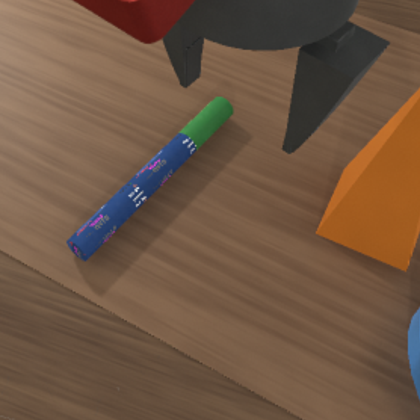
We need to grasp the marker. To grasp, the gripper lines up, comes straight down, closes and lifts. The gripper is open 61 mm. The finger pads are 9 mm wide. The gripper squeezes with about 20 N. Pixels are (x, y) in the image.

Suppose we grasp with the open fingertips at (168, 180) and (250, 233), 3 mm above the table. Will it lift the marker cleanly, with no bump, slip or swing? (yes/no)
no
